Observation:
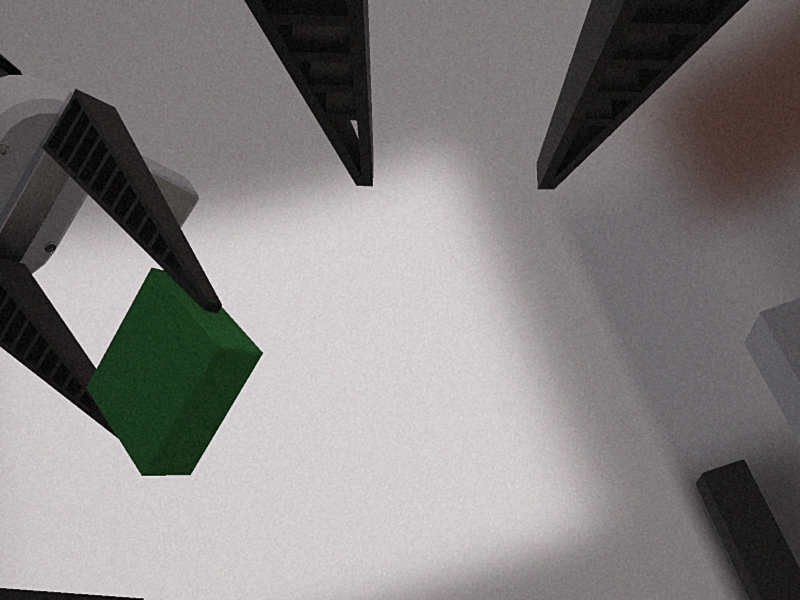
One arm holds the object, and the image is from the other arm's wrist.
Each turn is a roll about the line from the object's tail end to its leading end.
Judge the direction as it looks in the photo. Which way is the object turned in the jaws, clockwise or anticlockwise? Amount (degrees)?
anticlockwise, 3.3°
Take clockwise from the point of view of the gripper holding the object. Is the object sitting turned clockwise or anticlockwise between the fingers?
clockwise
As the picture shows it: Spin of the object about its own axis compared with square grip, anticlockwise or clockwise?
anticlockwise
